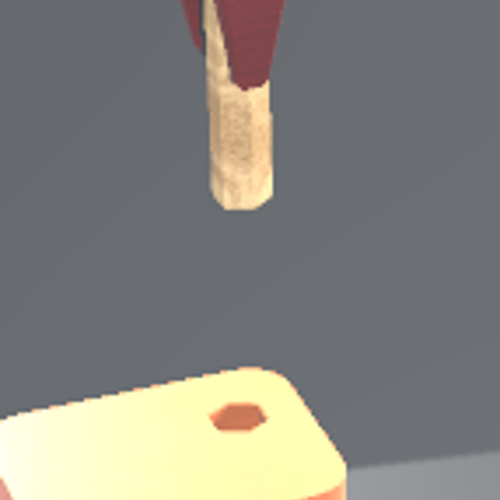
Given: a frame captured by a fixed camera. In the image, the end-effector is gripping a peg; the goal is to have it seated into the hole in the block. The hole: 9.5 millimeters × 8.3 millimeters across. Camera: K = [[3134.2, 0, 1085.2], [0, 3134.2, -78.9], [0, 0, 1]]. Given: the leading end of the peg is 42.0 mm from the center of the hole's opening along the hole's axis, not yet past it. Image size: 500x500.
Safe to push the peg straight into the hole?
Not yet. Tilt the peg's top 3 degrees away from the camera, pivoting on its leading end. Twist it 4 degrees clockwise, as seen from its top. Shift the peg 1.0 mm left and 2.8 mm away from the camera. Then slide it straight in.
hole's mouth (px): (237, 416)
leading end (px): (242, 198)
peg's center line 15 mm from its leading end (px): (239, 115)
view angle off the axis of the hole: 58 degrees
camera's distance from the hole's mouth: 53.9 cm
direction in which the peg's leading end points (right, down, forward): [-0.08, 0.90, 0.43]
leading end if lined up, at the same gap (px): (236, 190)
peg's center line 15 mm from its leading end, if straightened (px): (242, 113)
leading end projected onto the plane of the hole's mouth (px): (244, 425)
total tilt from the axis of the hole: 3 degrees
